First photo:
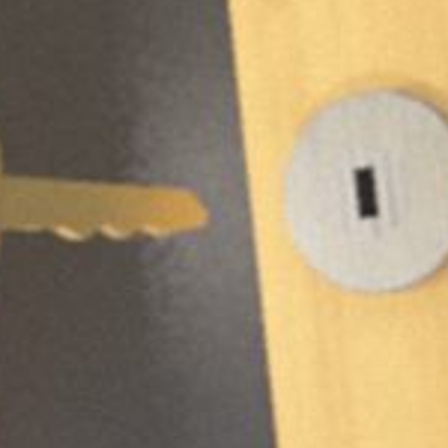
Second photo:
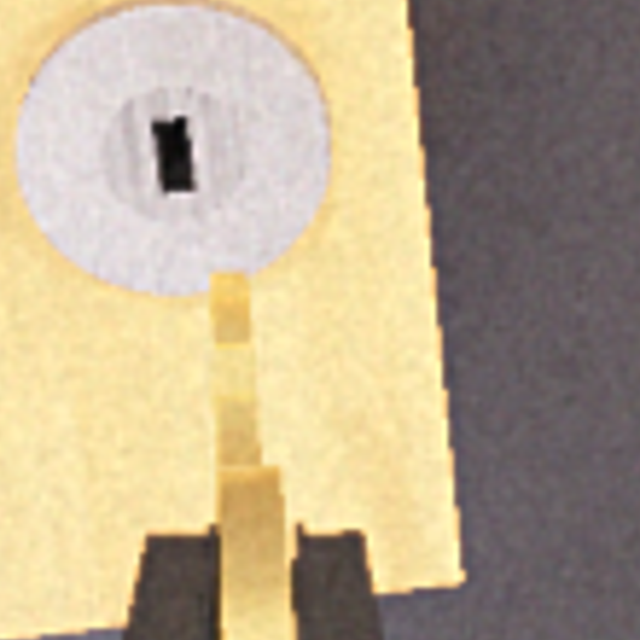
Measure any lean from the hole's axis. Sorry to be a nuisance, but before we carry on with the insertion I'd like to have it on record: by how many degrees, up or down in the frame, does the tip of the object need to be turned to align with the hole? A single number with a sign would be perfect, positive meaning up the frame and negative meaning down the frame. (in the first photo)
+4°

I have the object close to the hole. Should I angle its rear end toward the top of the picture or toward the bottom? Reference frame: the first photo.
Bottom

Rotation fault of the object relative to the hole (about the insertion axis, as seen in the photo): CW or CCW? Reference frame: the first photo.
CW

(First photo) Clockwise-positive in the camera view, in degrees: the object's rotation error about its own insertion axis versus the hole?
7°

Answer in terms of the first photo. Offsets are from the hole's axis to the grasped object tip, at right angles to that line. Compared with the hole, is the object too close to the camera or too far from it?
Too far

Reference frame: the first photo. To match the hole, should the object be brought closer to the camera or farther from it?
Closer

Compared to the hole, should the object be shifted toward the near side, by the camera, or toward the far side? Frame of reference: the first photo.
Toward the near side, 5 mm.

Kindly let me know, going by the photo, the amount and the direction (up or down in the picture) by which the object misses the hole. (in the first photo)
Down, 2 mm

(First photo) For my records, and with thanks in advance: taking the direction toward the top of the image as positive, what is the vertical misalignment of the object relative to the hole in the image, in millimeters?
-2 mm

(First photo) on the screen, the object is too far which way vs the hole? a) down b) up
a

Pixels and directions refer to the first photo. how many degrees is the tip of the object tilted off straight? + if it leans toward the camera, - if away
+3°
